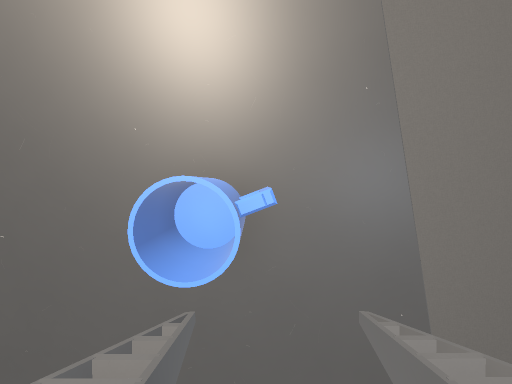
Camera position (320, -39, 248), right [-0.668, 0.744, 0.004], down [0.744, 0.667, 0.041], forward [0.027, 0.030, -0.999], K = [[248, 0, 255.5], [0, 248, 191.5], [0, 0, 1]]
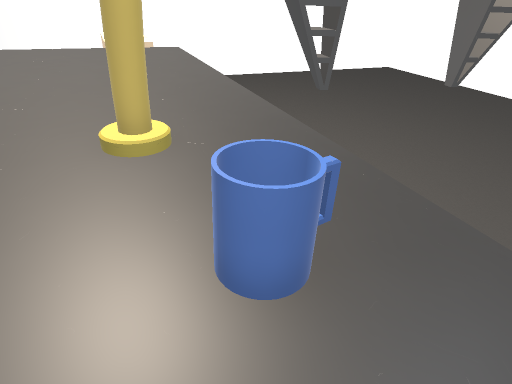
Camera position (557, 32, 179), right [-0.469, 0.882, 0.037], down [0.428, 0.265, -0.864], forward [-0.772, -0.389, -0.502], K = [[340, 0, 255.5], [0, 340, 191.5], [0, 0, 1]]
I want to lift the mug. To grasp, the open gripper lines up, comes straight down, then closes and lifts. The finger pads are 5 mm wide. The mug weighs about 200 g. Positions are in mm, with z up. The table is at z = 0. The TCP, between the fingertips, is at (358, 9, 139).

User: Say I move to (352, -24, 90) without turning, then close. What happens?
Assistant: The fingers miss it, and close on air.

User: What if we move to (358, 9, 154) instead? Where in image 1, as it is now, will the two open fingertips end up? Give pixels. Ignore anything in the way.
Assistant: (185, 338) and (375, 338)

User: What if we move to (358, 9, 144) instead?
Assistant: (192, 323) and (363, 323)
